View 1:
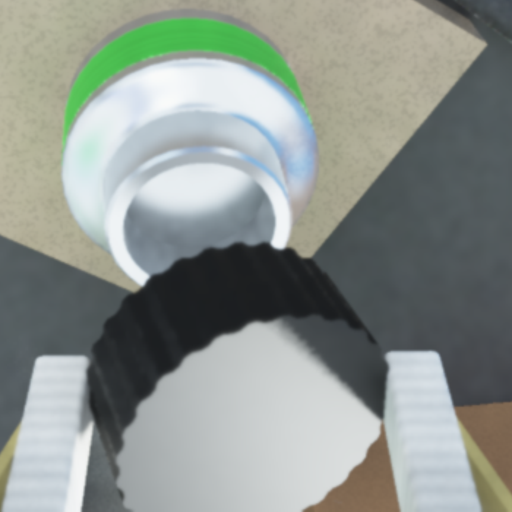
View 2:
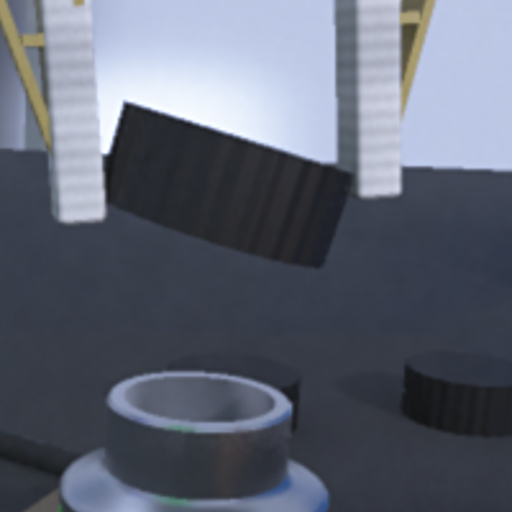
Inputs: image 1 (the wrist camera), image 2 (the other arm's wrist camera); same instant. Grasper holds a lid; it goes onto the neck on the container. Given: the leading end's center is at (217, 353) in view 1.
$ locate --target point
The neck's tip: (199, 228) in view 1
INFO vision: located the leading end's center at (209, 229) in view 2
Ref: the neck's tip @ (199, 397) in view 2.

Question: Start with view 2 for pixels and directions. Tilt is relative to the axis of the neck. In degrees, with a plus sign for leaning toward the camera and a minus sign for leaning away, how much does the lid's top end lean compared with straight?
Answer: -3°
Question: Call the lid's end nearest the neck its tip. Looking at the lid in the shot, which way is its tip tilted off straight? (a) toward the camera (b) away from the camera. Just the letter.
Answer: a
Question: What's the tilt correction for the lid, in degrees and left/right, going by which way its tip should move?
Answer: 15° right
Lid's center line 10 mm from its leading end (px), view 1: (246, 408)
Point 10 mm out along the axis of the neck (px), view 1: (205, 270)
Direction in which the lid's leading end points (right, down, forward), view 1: [-0.34, -0.44, 0.83]
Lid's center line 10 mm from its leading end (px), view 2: (230, 164)
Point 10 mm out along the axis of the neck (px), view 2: (203, 336)
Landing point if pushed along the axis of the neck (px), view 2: (199, 398)
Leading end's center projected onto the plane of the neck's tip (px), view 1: (199, 229)
